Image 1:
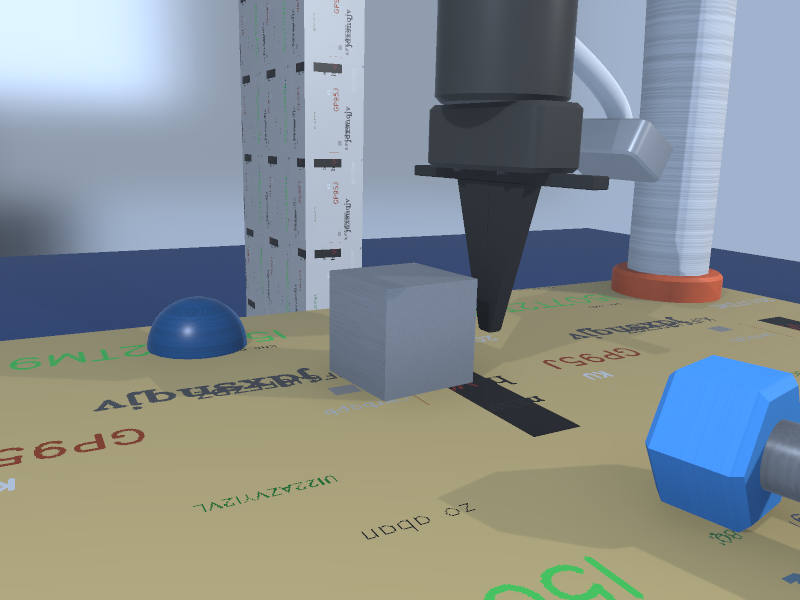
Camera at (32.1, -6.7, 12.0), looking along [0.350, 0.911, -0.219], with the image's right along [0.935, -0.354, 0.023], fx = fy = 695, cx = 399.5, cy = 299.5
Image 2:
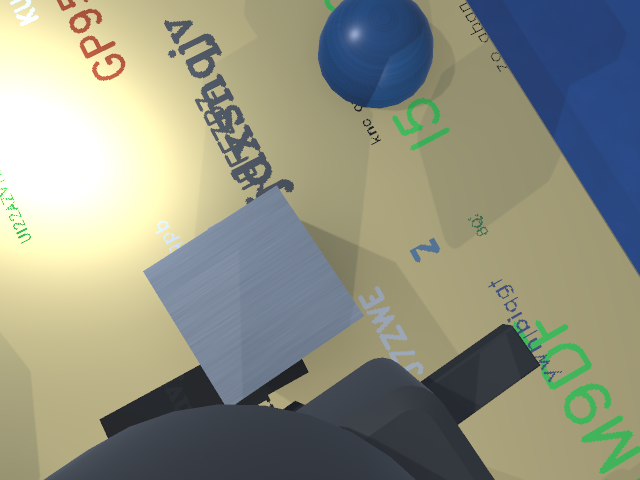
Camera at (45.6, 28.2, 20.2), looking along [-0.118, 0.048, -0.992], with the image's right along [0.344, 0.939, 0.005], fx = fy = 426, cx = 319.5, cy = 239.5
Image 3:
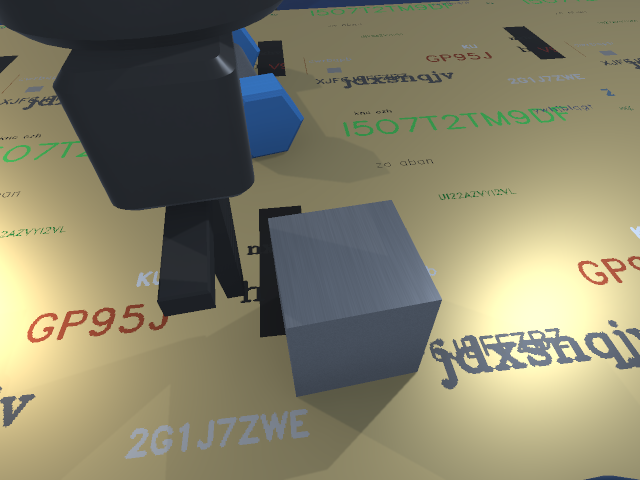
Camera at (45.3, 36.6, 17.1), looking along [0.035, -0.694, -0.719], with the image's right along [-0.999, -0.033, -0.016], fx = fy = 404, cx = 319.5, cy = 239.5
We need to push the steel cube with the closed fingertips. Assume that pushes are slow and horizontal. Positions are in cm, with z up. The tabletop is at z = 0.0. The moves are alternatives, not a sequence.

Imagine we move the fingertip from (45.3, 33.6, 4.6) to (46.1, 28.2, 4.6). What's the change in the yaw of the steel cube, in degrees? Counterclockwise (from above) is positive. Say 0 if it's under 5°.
-12

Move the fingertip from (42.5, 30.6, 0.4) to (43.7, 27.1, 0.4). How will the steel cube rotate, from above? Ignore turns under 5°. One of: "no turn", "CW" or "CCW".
CCW

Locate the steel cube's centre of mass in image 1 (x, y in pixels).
(400, 326)

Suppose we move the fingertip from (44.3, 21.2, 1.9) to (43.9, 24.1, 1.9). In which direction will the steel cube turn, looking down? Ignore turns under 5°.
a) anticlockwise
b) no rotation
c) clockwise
c

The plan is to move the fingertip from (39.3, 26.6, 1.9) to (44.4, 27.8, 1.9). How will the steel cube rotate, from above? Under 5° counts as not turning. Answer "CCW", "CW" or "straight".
CW

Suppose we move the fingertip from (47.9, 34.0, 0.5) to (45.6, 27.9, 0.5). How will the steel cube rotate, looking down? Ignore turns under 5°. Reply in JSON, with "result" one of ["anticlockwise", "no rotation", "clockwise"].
{"result": "clockwise"}
